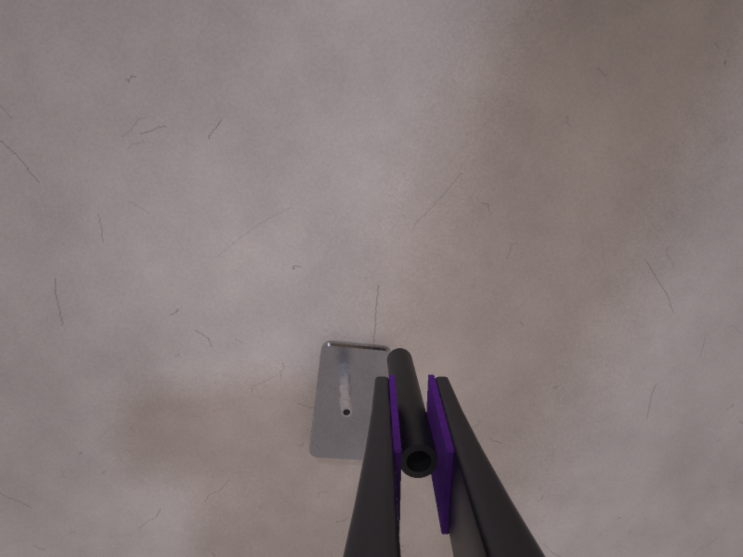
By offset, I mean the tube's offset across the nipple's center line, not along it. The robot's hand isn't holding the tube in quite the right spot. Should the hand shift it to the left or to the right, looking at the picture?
It should shift it to the left.
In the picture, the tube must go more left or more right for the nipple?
More left
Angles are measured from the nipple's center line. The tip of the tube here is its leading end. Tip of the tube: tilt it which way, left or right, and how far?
4° to the left
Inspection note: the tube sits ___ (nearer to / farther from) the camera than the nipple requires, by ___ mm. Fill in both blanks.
Nearer to, 14 mm
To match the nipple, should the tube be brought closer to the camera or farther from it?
Farther
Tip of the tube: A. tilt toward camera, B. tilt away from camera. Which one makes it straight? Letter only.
A
